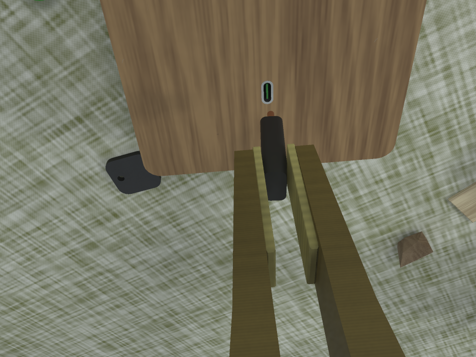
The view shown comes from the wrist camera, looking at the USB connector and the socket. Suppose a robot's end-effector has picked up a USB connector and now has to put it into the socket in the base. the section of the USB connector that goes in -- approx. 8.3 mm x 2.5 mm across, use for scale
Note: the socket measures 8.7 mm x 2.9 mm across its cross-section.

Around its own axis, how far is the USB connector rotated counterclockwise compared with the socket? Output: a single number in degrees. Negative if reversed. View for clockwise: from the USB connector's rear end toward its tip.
0
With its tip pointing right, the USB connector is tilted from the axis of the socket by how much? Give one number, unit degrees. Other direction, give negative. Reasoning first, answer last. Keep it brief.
Tip at (270, 120)
30 mm back along its center line: (274, 171)
If it were straight, that would be at (281, 175)
The difference has a component of 6.1 px left
At about 3.22 px/mm, that's 6.1 / 3.22 = 1.9 mm
Its rear end leans asin(1.9 / 30) = 4° that way, so its tip points right
So: 4
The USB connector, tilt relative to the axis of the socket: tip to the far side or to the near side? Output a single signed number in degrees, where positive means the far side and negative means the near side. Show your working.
Tip at (270, 120)
30 mm back along its center line: (274, 171)
If it were straight, that would be at (281, 175)
The difference has a component of 4.5 px to the near side
At about 2.39 px/mm, that's 4.5 / 2.39 = 1.9 mm
Its rear end leans asin(1.9 / 30) = 4° that way, so its tip points to the far side
So: 4
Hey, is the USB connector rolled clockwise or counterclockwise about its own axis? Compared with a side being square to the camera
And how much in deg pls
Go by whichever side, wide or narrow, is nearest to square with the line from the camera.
clockwise, 2 degrees
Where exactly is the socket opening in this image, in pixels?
(267, 92)
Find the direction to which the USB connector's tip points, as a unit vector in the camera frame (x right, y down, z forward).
[0.02, -0.63, 0.78]
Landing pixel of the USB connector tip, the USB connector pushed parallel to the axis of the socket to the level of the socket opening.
(265, 93)
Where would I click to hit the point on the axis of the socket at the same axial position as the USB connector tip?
(272, 119)
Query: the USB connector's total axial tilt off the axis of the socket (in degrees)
5 degrees
